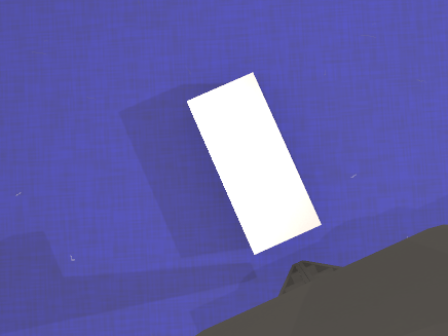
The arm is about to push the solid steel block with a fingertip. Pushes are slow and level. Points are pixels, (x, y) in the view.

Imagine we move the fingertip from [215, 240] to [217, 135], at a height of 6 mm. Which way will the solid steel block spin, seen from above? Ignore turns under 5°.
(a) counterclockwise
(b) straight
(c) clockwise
c

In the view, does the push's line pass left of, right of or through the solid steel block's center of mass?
Left of it

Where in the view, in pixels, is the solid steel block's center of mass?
[253, 163]

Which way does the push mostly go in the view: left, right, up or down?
up
